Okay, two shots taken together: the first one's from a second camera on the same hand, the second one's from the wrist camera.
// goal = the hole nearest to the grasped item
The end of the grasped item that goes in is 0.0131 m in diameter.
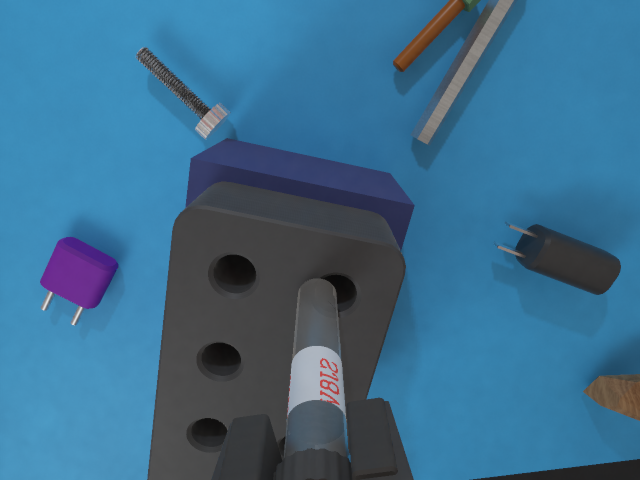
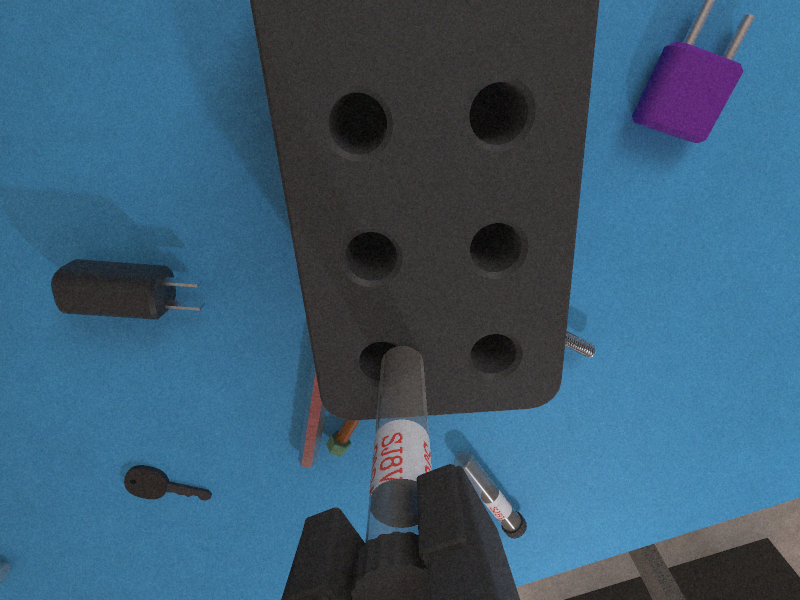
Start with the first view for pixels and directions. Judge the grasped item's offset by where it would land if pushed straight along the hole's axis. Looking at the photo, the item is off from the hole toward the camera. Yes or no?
Yes

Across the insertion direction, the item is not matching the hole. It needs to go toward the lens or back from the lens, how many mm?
Back from the lens, 1.1 mm.

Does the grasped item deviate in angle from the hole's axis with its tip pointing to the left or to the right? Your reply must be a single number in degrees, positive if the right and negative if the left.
0

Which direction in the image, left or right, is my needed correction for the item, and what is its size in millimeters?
Right, 6.4 mm

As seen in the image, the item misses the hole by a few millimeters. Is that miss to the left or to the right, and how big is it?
To the left, 6.4 mm

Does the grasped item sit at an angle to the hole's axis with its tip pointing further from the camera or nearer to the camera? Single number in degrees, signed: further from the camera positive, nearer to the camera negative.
-3
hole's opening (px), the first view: (335, 295)
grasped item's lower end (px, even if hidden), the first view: (317, 293)
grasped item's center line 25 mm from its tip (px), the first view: (316, 338)
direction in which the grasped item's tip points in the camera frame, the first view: [0.00, -0.38, 0.92]
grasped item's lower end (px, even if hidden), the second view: (402, 362)
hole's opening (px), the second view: (381, 364)
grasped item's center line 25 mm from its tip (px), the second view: (402, 411)
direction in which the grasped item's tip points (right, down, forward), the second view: [0.00, -0.38, 0.92]
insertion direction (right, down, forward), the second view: [-0.02, -0.43, 0.90]
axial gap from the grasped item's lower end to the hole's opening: 0.5 mm
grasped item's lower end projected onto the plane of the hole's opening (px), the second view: (402, 362)
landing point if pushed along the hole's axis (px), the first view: (317, 293)

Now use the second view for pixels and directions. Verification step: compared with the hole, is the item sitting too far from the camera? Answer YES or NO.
NO

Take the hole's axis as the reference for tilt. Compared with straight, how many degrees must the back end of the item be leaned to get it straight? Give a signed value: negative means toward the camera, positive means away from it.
+3°
